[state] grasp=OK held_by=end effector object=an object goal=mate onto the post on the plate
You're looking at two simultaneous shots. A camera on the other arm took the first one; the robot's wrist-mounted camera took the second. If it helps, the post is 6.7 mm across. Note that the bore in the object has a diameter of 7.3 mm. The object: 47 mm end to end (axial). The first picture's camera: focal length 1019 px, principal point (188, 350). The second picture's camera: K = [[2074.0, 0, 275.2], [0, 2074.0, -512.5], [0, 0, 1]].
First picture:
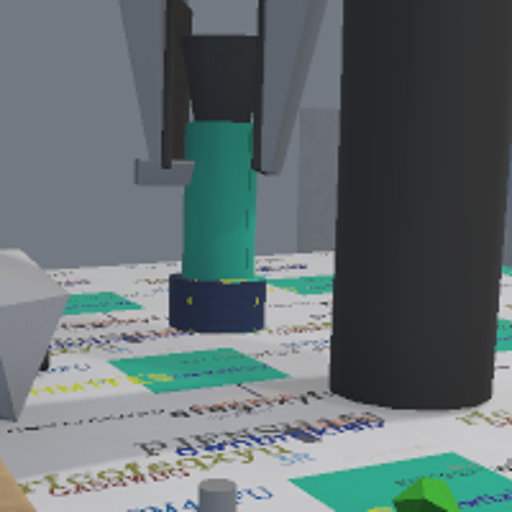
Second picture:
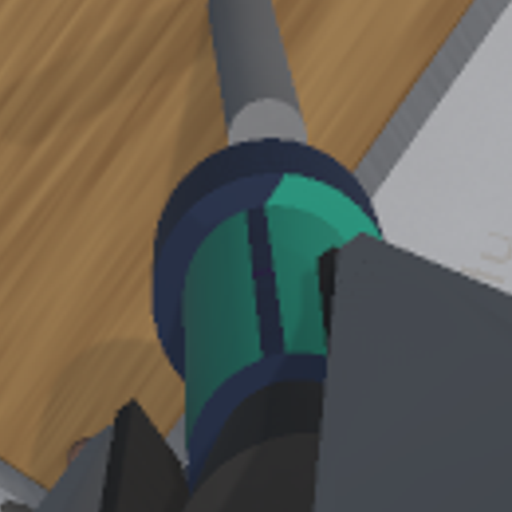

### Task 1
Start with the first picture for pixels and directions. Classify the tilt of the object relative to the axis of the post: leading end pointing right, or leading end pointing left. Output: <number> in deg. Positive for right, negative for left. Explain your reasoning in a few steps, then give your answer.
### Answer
Leading end at (216, 326)
30 mm back along its center line: (221, 148)
If it were straight, that would be at (217, 148)
The difference has a component of 3.7 px right
At about 6.04 px/mm, that's 3.7 / 6.04 = 0.6 mm
Its back end leans asin(0.6 / 30) = 1° that way, so its leading end points left
So: -1
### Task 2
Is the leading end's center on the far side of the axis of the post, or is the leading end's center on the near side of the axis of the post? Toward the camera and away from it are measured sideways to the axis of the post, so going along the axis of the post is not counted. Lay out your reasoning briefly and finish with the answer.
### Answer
The first picture: leading end at (216, 326), post at (217, 485)
The second picture: leading end at (268, 252), post at (267, 138)
Let g be the gap along the axis, d the offset away from the first picture's camera, and s the offset to the right in the first picture
s ≈ -0.4 mm
In the first picture it looks 26.9 mm out along the axis: 0.93 g + 0.36 d = 26.9
In the second picture it looks 7.7 mm out along the axis: 0.33 g - 0.77 d - 0.54 s = 7.7
Solving: g = 28.0 mm, d = 2.3 mm
So: far side
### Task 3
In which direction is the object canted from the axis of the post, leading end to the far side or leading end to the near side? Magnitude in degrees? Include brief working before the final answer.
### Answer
If it were straight, the object would be seen about 78° from end-on
It's seen about 81° from end-on
Its back end leans 81 - 78 = 3° to the far side, so its leading end points to the near side
So: near side, 3°
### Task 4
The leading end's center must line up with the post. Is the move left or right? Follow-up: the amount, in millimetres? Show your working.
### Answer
Leading end at (216, 326), post at (217, 485)
Gap along the axis ≈ 27.9 mm
Pushed straight on, it lands at (215, 480)
Its miss has a component of 2.3 px left
Scale that way ≈ 5.65 px/mm
Offset = 2.3 / 5.65 = 0.4 mm
So: right, 0.4 mm
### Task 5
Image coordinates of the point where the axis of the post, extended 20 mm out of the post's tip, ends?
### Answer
(218, 375)
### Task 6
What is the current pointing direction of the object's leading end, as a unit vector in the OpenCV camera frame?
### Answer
[-0.02, 0.98, 0.18]
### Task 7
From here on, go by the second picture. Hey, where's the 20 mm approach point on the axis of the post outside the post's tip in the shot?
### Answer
(286, 227)
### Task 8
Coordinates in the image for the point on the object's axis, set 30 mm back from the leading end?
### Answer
(292, 432)
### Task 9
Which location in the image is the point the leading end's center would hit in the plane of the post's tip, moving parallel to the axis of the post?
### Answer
(244, 123)
